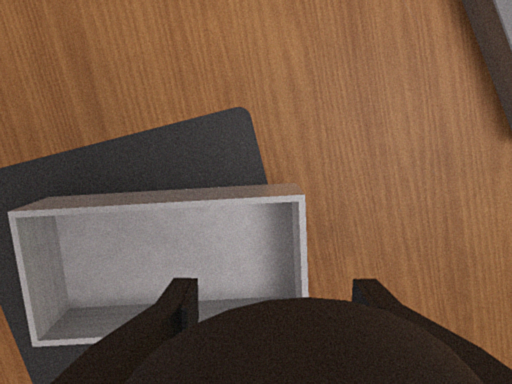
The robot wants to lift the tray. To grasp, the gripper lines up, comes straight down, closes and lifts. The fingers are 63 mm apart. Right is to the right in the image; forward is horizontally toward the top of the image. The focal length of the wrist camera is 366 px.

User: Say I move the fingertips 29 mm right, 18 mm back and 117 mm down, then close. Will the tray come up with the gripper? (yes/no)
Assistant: yes

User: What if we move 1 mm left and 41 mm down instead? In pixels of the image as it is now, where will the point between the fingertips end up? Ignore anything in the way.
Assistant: (268, 261)

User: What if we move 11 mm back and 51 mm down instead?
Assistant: (269, 273)

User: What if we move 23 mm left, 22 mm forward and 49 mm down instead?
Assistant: (227, 218)

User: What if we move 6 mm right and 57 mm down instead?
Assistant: (278, 251)
